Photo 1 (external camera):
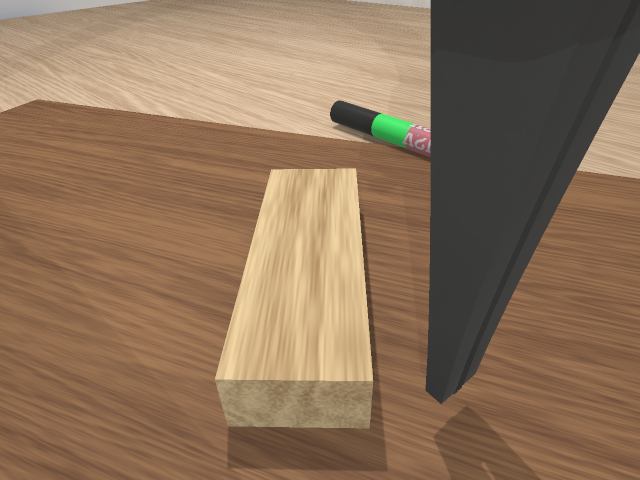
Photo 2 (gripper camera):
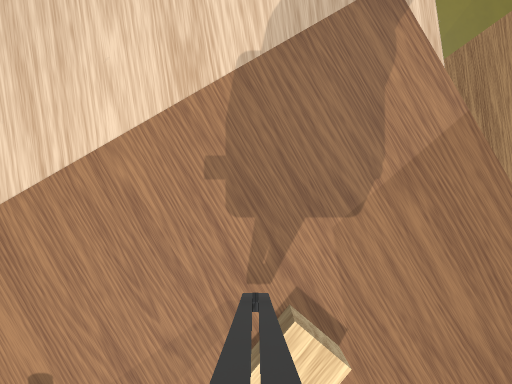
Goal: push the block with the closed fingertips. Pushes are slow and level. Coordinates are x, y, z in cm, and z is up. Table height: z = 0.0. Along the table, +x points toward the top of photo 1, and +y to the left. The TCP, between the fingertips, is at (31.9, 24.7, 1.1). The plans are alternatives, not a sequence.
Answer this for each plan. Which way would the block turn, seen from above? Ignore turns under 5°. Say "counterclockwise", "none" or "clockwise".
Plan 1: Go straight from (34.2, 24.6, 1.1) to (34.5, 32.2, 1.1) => clockwise
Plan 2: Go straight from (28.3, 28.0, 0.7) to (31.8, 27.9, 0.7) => none
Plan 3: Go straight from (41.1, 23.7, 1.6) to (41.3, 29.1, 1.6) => counterclockwise
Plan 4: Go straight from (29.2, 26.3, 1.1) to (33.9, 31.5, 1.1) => clockwise
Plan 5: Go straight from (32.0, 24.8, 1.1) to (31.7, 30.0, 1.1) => clockwise
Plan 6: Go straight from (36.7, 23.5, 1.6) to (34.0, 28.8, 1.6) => clockwise
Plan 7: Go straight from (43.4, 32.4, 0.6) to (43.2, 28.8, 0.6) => clockwise
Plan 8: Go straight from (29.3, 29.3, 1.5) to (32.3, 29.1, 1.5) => none
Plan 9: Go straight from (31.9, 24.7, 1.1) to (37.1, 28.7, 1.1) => clockwise
